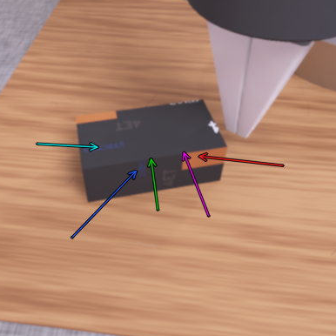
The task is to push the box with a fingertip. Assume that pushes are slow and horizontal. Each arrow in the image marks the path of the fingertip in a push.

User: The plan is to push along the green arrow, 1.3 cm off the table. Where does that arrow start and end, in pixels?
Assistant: From (157, 209) to (151, 159)

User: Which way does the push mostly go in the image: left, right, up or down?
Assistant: up

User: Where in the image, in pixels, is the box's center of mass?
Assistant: (148, 148)

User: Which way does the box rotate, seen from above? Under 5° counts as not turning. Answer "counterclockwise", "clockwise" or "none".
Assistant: none
